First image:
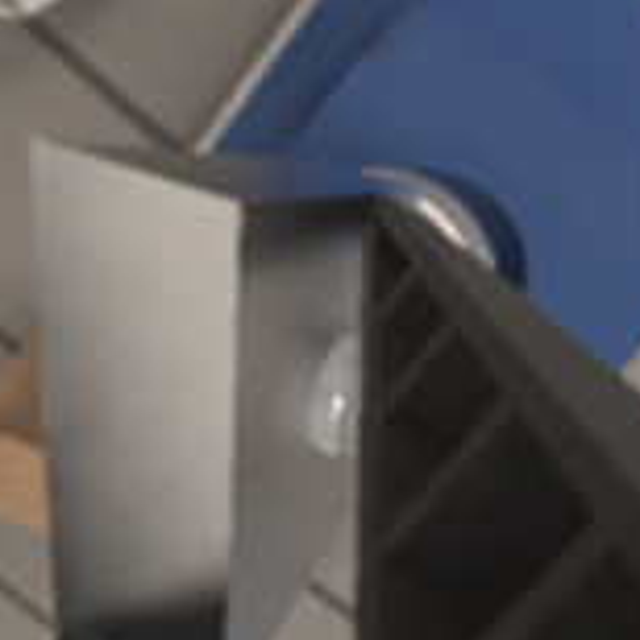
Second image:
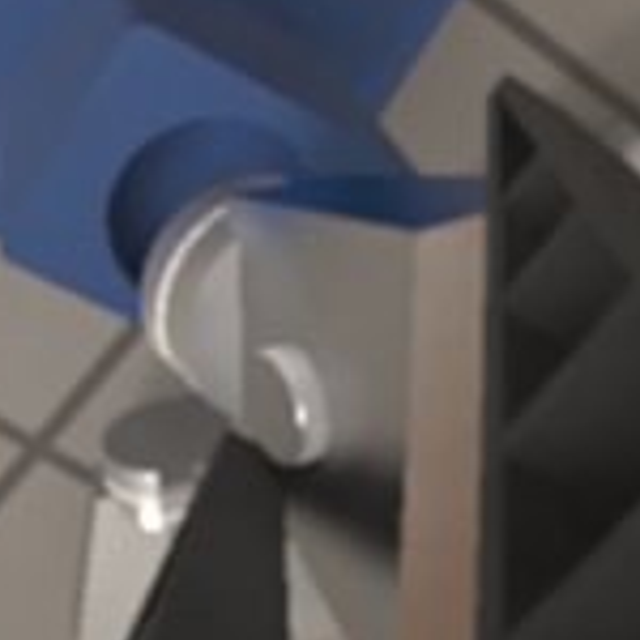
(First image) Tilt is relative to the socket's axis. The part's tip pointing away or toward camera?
toward
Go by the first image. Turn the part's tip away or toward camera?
away
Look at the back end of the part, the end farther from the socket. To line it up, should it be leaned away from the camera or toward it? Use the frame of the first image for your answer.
Toward it
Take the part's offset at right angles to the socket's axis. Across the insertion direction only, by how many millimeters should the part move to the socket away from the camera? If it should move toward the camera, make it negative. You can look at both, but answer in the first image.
+2.5 mm
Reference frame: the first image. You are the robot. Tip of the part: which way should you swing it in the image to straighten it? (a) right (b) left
b
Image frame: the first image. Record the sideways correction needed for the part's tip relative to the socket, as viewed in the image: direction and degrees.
Left, 17.7°
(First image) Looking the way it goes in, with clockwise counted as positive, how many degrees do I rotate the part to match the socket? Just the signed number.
+31.6
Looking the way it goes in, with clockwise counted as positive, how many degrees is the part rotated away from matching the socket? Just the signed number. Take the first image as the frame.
-31.6
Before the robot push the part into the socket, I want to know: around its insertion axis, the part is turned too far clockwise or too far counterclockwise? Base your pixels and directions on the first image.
Too far counterclockwise
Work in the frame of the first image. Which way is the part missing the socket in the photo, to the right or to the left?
It's missing it to the left.
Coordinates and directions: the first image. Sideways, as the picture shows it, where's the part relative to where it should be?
Too far left
